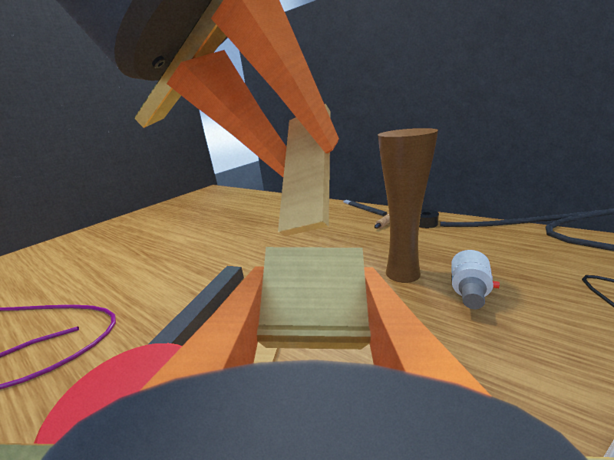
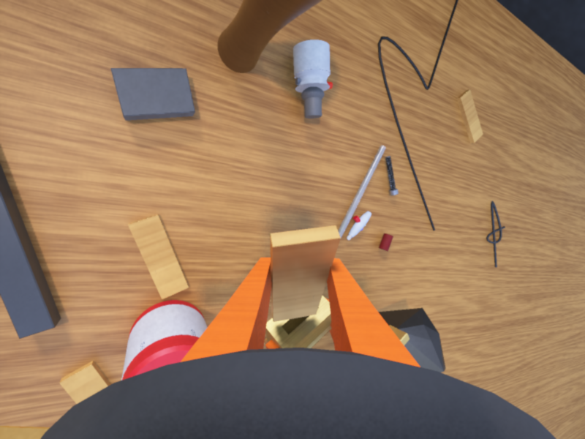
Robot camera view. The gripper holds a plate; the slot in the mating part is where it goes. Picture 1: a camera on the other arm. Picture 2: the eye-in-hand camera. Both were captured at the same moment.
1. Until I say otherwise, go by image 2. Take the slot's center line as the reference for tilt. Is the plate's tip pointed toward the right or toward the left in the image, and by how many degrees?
Toward the left, 2°

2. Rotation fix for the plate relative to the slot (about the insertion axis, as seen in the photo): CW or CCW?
CCW

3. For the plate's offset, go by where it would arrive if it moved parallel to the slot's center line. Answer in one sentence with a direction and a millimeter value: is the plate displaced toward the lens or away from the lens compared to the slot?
It is displaced 2.9 mm toward the lens.

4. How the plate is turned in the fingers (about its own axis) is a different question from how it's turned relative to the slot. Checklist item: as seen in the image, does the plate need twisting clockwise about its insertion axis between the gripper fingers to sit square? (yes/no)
Yes

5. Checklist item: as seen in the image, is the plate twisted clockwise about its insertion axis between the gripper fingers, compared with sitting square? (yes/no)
No

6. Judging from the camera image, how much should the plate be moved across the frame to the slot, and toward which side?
3.3 mm toward the right

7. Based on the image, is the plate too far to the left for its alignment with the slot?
Yes
